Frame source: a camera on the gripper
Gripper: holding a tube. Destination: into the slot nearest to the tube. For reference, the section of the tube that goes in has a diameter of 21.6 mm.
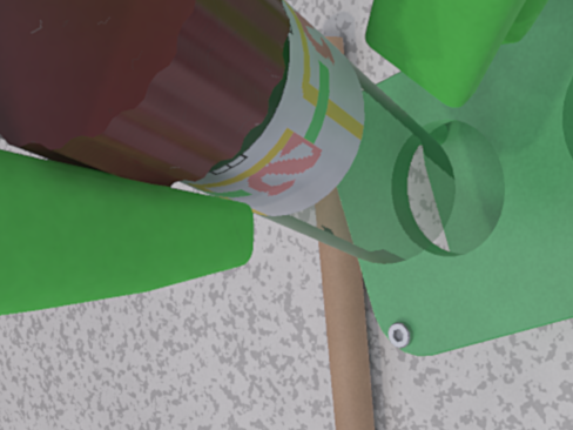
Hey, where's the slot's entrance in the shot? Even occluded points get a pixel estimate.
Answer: (445, 189)
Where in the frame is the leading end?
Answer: (390, 195)
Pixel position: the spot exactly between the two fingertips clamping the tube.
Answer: (218, 88)
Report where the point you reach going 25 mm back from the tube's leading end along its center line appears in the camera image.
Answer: (322, 151)
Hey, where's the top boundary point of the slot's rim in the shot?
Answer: (440, 119)
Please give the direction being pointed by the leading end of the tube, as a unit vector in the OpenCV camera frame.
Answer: [0.34, 0.01, 0.94]
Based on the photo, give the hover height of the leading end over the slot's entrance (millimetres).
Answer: 22.3
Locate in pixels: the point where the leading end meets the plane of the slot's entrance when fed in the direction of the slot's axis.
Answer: (464, 189)
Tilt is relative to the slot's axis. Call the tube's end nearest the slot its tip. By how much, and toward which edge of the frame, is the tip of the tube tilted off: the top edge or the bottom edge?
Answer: 15° toward the bottom edge
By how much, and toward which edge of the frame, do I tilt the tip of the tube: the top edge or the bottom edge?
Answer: 15° toward the top edge
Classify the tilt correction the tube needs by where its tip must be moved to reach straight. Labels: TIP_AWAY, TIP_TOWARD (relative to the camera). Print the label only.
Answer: TIP_TOWARD
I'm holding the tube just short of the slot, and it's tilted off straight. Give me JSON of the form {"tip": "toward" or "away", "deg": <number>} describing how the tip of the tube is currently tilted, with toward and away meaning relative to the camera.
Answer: {"tip": "away", "deg": 15}
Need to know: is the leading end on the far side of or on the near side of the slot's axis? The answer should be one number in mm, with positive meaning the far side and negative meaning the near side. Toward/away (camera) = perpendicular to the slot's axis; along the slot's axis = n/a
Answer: -3.8
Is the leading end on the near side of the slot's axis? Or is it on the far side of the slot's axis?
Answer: Near side
